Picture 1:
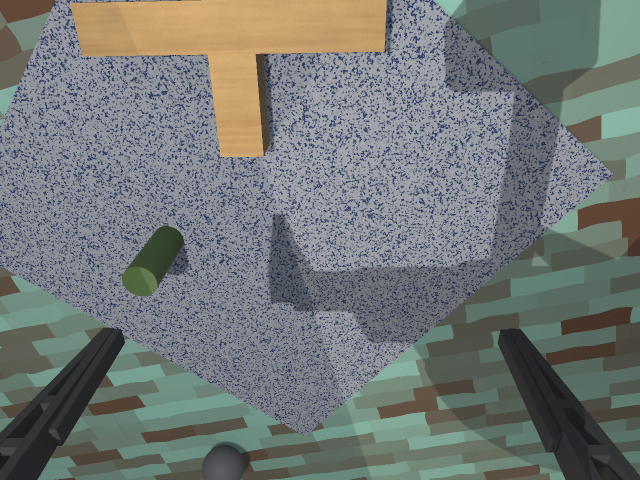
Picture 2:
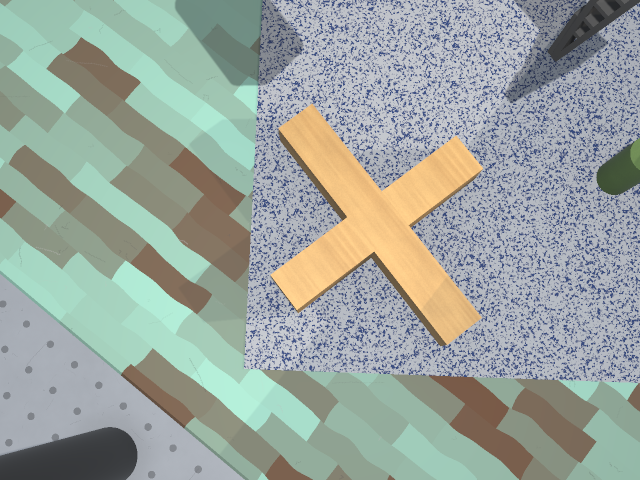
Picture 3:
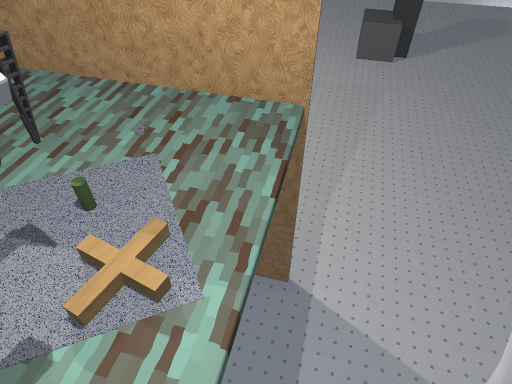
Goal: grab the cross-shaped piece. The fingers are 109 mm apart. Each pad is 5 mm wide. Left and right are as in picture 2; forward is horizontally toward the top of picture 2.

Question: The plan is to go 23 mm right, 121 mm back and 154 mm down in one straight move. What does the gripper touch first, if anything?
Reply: Nothing
